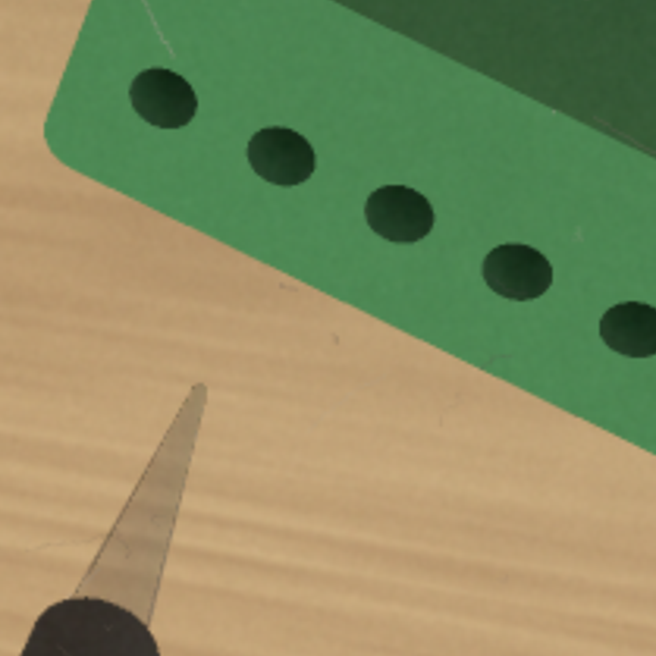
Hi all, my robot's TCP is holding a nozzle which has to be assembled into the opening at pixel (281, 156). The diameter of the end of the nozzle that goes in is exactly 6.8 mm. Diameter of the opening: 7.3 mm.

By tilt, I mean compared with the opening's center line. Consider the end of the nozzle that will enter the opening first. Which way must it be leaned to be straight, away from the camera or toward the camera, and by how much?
Toward the camera, 11°
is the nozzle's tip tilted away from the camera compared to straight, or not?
yes
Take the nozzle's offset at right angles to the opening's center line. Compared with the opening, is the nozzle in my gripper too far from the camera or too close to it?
It's too close to the camera.
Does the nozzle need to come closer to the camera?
No.
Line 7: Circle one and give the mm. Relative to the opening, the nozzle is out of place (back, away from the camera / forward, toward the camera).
Forward, toward the camera, 6 mm
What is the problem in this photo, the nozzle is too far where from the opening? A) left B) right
B
